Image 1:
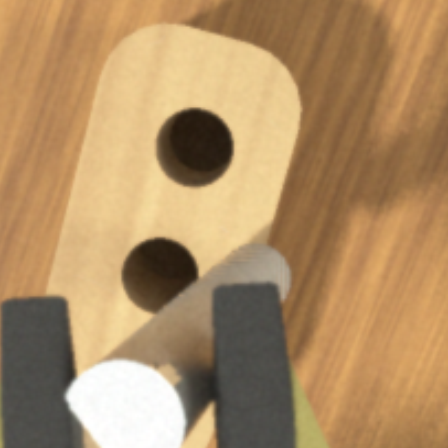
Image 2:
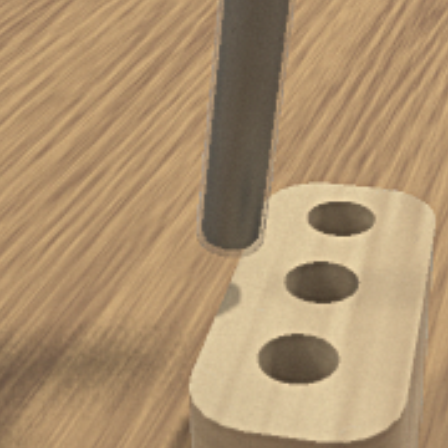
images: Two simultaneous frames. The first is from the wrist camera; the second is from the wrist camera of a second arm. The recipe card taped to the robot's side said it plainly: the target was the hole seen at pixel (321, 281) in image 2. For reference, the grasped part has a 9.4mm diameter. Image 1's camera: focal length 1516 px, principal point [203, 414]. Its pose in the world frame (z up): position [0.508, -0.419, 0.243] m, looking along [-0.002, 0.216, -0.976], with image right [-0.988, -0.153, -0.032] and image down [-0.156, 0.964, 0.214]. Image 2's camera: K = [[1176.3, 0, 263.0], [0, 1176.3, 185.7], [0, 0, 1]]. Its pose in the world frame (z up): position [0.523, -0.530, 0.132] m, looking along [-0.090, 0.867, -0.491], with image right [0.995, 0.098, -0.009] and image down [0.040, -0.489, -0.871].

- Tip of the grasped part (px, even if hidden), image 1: [255, 278]
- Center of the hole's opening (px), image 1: [160, 276]
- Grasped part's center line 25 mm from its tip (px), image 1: [229, 306]
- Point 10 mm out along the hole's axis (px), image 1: [155, 285]
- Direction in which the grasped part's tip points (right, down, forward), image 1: [0.15, -0.22, 0.96]
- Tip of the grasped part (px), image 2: [229, 241]
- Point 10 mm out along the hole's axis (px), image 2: [322, 221]
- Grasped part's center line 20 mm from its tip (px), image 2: [244, 108]
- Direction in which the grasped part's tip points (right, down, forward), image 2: [-0.11, 0.87, 0.48]
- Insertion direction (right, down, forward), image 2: [0.01, 0.87, 0.49]
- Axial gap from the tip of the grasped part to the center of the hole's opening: 8 mm
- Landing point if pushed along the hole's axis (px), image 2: [230, 288]
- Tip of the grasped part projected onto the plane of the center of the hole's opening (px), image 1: [255, 270]
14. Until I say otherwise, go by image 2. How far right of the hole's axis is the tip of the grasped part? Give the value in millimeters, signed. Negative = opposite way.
-13
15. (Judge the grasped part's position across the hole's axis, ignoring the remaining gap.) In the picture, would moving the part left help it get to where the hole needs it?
No
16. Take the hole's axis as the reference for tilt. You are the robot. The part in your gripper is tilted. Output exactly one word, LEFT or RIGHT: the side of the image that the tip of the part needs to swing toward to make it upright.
RIGHT
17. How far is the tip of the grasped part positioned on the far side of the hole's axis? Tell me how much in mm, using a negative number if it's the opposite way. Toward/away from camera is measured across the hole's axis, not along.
-2
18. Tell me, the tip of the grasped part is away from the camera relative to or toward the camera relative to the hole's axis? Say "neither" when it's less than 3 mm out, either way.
neither
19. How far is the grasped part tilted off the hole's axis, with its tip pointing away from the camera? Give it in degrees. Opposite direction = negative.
-0.7
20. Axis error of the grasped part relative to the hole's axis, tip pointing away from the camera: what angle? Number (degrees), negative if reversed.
-0.7
